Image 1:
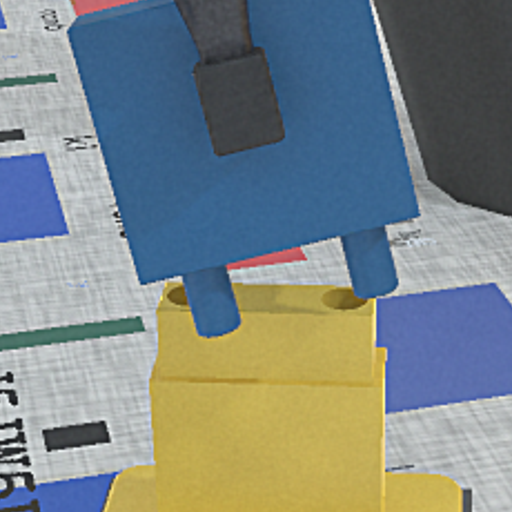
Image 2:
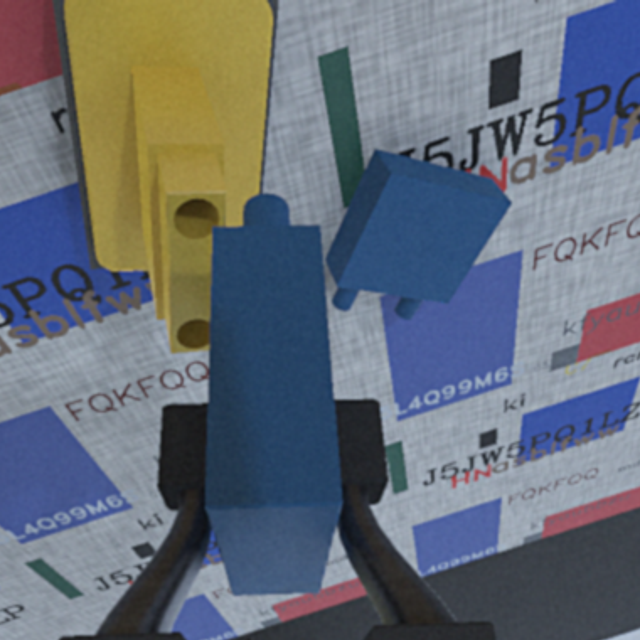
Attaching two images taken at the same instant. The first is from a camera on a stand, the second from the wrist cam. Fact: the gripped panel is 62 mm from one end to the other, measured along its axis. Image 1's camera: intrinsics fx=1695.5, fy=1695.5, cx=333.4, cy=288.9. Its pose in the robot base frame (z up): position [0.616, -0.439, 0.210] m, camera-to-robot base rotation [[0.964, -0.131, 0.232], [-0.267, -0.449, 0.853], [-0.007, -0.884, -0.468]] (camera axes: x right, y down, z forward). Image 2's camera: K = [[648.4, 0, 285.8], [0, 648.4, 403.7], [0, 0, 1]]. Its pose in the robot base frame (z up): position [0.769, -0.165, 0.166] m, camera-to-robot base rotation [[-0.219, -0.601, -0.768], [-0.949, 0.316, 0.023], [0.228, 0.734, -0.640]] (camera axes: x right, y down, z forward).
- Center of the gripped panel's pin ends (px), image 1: [298, 310]
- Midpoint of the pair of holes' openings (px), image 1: [267, 296]
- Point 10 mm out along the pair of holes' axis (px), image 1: [265, 251]
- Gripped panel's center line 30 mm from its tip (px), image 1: [258, 159]
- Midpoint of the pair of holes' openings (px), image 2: [196, 281]
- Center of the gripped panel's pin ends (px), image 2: [267, 262]
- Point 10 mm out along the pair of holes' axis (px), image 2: [203, 311]
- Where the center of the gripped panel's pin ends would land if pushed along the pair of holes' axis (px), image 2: [262, 249]
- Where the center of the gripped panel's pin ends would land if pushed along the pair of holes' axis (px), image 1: [299, 333]

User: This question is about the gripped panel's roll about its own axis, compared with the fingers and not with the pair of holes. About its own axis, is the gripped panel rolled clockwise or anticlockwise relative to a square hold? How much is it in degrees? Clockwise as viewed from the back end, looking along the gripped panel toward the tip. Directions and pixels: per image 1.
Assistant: 0.0 deg

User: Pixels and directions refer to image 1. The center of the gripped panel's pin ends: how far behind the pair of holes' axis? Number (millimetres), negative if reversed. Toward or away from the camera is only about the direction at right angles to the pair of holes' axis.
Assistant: -15

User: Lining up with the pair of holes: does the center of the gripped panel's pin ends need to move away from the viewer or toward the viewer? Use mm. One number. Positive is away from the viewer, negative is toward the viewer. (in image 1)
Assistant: 15

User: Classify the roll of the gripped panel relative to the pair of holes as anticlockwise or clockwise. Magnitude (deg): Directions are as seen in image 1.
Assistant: Anticlockwise, 7.5 deg

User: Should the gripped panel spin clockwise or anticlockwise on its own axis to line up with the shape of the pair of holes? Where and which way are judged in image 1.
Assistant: Clockwise

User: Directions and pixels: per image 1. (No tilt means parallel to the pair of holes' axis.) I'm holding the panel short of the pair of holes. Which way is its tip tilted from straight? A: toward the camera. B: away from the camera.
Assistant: A

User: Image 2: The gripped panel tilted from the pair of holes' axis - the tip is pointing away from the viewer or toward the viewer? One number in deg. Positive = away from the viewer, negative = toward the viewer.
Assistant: -11.1

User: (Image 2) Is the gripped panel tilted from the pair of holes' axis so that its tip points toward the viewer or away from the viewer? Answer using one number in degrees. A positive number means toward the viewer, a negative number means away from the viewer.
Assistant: 11.1

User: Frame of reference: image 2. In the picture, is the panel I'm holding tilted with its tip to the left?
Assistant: No
